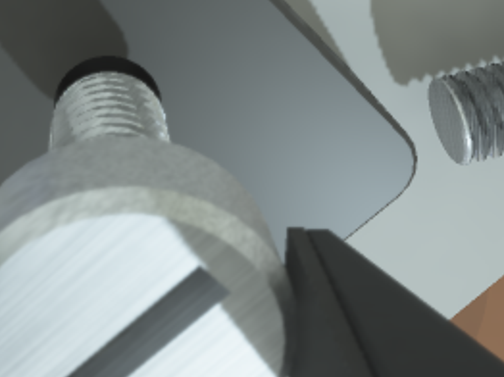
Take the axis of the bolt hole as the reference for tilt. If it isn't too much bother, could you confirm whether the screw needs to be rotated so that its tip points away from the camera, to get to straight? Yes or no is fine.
Yes
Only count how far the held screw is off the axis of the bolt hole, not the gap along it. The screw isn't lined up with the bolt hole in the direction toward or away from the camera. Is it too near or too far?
Too near
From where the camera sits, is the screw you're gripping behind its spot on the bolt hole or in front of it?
In front
